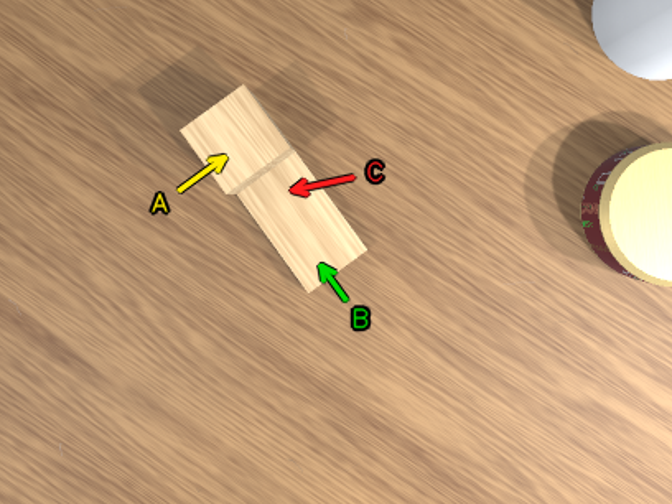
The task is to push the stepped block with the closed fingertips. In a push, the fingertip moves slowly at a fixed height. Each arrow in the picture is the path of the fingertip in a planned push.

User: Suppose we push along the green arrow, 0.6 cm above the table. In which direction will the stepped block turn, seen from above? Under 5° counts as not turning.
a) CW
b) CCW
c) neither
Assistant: c
